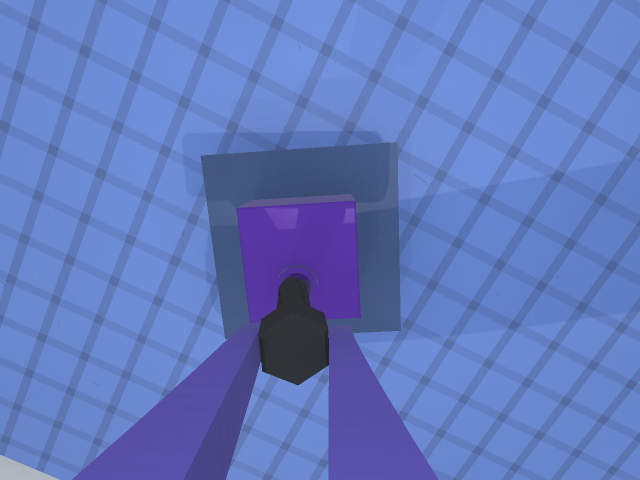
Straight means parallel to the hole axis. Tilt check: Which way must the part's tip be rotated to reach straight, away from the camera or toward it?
The tip must be rotated 2° toward the camera.
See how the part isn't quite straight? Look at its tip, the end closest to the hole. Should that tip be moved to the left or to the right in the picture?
Right
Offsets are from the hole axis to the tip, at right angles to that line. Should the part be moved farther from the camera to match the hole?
No
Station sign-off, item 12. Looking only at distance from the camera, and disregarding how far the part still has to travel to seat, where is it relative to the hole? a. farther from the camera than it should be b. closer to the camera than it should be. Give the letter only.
a
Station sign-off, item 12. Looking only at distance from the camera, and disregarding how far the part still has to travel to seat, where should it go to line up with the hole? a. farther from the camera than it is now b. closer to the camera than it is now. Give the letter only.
b
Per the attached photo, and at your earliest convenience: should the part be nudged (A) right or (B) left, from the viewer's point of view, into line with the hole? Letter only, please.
A
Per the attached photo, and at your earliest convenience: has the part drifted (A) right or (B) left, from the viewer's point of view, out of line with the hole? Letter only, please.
B
